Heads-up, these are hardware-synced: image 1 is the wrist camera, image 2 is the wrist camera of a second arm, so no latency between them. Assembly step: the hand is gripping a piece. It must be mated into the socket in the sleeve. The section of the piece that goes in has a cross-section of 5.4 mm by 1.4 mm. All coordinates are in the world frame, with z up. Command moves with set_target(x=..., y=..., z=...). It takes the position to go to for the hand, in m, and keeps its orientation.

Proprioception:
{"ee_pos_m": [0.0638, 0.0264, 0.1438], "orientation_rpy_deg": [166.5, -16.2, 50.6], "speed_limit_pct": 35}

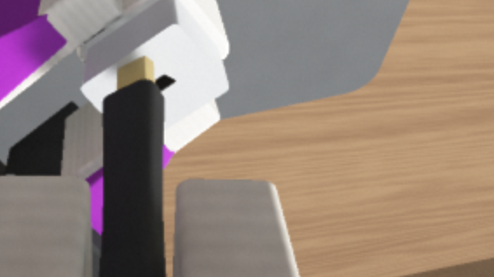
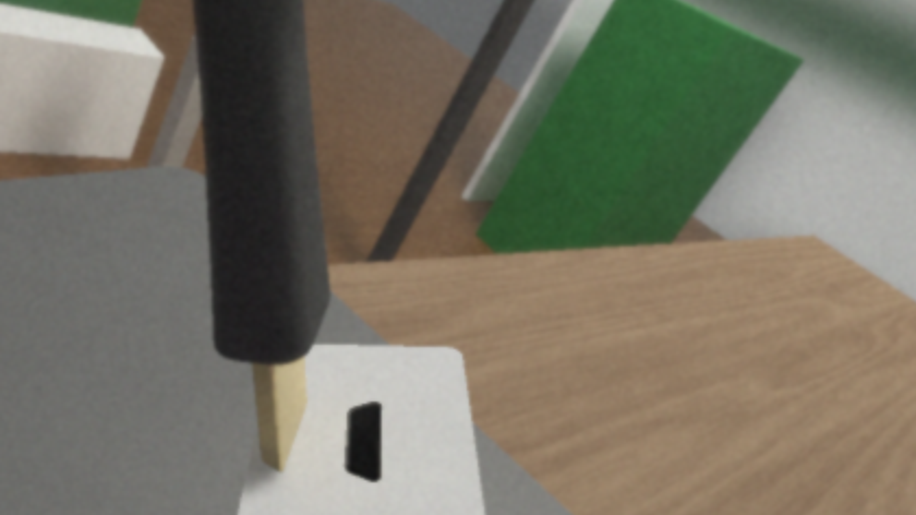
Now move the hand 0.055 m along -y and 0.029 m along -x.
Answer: set_target(x=0.0348, y=-0.0286, z=0.1438)
